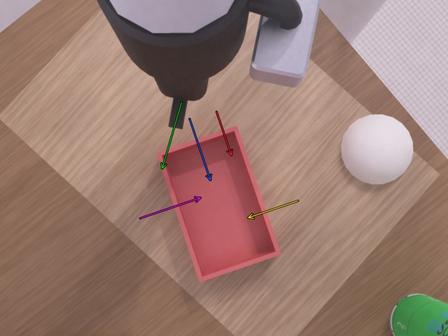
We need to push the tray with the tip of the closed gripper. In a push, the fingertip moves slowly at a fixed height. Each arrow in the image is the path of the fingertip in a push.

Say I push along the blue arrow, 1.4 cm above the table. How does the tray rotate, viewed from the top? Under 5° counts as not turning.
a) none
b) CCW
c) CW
a
